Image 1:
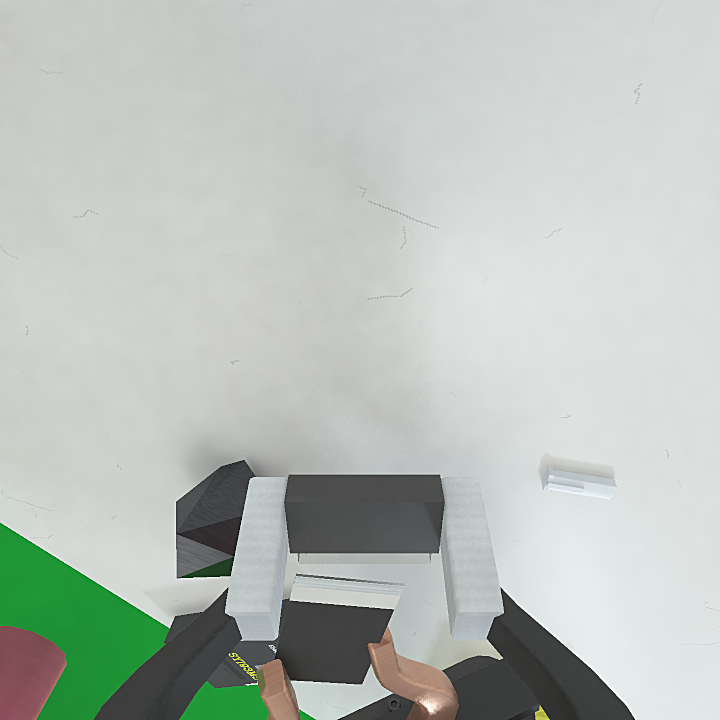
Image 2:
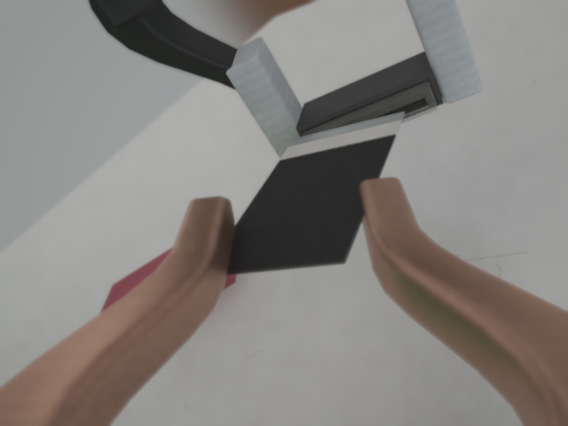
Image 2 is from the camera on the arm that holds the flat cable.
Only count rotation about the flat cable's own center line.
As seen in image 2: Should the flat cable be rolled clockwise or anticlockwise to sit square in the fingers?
clockwise
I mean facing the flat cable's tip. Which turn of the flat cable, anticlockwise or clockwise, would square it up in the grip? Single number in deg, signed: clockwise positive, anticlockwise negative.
-18
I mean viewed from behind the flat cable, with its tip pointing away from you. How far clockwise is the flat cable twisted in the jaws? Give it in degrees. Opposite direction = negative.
-18
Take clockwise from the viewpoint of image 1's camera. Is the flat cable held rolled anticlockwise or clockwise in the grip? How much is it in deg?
18° clockwise
